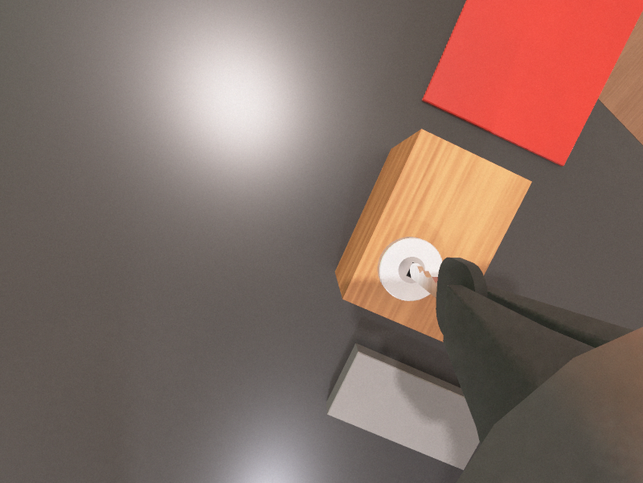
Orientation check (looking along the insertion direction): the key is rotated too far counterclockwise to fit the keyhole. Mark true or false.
True
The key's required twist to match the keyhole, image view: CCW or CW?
CW
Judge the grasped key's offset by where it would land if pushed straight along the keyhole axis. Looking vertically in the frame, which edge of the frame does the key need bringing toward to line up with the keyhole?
The bottom edge
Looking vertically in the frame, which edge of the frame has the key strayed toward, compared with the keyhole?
The top edge
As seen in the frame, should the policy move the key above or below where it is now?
Below
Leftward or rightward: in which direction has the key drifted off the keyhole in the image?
Leftward
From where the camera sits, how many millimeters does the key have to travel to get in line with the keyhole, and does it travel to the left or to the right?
2 mm, to the right
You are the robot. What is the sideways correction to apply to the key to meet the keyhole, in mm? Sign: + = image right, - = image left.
+2 mm
